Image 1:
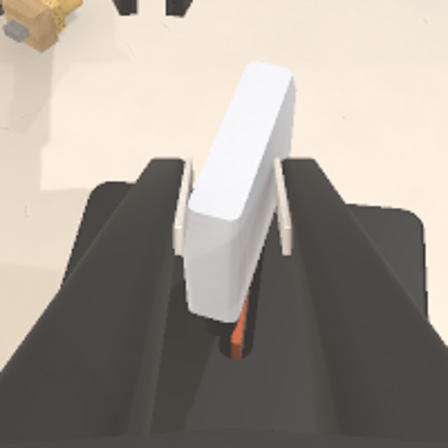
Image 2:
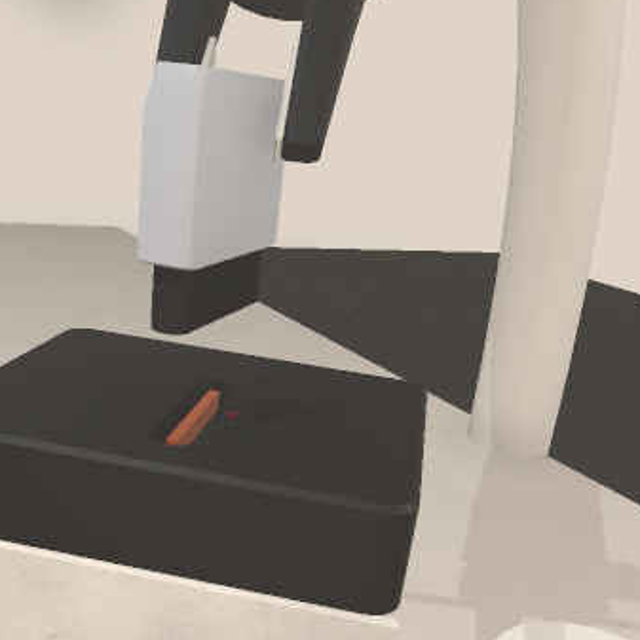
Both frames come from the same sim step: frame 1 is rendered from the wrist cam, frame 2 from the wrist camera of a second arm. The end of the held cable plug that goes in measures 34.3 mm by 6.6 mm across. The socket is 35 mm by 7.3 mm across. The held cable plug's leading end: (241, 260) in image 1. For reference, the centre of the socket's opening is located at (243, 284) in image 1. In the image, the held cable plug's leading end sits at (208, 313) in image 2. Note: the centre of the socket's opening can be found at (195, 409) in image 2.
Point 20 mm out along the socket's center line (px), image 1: (243, 234)
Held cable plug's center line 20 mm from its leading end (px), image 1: (242, 202)
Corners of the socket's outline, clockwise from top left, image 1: (236, 218), (267, 221), (251, 360), (216, 356)
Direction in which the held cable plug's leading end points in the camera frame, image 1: [0.00, 0.63, 0.77]
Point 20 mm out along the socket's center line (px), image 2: (204, 298)
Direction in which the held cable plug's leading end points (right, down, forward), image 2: [-0.10, 0.92, 0.38]
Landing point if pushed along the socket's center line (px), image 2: (200, 402)
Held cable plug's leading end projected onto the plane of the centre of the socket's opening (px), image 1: (241, 300)
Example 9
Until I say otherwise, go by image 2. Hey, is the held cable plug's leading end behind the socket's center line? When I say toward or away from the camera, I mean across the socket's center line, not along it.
Yes
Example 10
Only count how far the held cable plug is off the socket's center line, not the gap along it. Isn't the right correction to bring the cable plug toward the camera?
Yes
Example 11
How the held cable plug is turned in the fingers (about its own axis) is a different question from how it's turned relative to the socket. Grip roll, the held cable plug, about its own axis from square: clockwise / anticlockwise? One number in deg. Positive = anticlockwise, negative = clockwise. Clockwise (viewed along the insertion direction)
-17
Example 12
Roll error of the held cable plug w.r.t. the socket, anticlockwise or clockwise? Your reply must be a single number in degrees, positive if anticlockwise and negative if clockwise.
-10
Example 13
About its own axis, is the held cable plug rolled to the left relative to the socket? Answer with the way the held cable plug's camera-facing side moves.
Yes
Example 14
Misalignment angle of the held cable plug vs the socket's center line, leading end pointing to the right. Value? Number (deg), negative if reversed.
0
